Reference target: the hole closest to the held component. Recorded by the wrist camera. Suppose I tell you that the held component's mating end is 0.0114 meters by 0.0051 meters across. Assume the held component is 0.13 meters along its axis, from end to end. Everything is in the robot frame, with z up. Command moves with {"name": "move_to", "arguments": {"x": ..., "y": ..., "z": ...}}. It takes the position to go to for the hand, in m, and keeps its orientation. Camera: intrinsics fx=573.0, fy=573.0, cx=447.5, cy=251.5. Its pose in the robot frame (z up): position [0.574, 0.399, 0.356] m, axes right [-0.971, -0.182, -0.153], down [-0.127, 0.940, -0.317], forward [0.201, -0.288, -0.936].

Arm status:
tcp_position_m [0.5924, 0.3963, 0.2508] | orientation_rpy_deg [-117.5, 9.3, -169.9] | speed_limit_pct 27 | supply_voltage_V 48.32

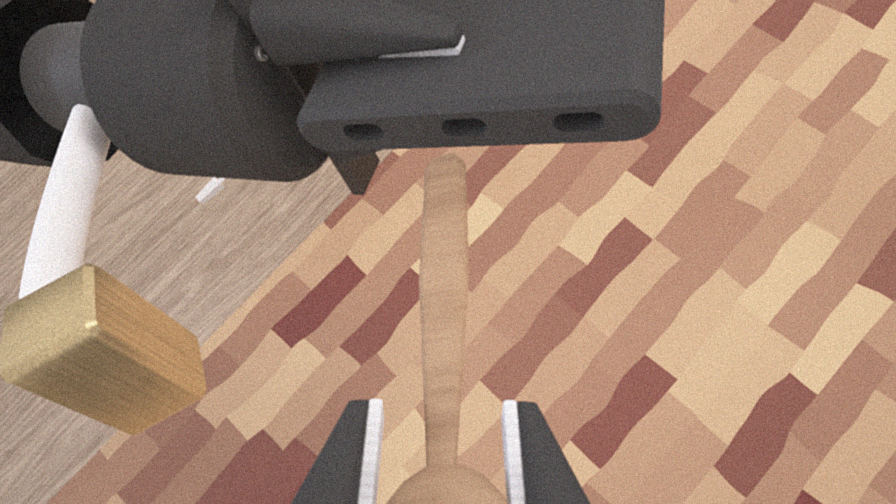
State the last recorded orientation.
[-117.5, 9.3, -169.9]
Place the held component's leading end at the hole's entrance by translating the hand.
{"name": "move_to", "arguments": {"x": 0.5872, "y": 0.3903, "z": 0.2587}}
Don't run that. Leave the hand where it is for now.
{"name": "move_to", "arguments": {"x": 0.5924, "y": 0.3963, "z": 0.2508}}
